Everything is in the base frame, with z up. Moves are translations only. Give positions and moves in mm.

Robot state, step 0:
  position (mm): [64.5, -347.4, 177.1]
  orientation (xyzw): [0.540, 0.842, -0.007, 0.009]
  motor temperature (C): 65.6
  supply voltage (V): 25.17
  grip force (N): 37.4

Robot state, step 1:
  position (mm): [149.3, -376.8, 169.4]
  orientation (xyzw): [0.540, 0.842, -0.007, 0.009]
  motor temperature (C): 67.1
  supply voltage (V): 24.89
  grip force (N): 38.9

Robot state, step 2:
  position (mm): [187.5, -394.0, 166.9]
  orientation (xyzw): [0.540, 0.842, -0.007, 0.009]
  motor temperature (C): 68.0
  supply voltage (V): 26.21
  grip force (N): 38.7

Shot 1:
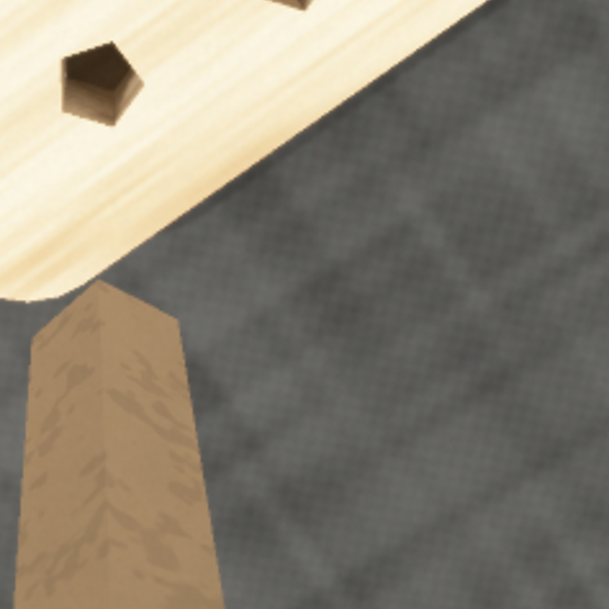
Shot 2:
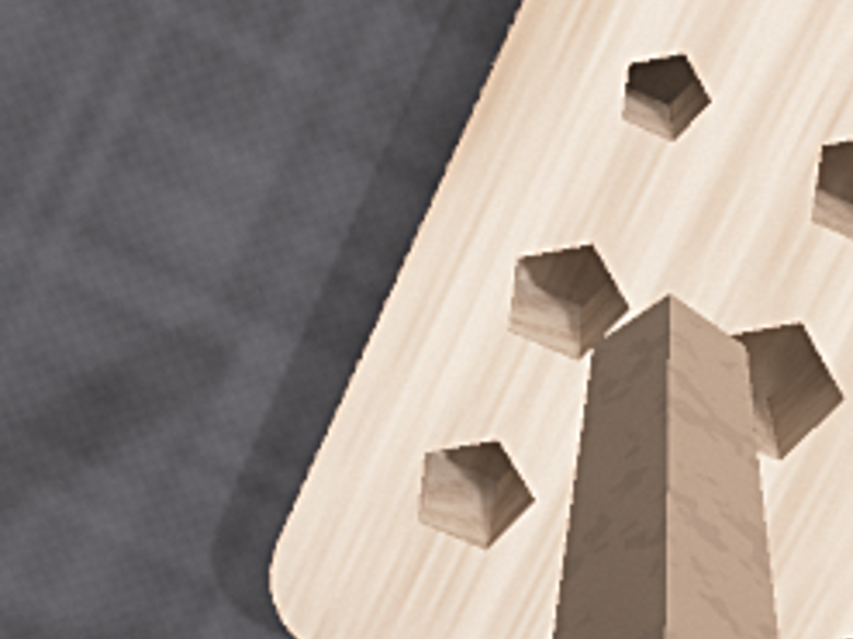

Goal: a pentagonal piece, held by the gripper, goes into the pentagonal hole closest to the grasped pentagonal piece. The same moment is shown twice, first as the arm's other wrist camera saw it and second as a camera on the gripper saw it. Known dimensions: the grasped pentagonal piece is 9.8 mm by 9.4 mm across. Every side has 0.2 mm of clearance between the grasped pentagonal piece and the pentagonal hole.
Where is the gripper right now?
[187.5, -394.0, 166.9]

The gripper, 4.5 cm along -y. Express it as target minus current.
[0.0, -45.0, 0.0]

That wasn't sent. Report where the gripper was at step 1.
[149.3, -376.8, 169.4]
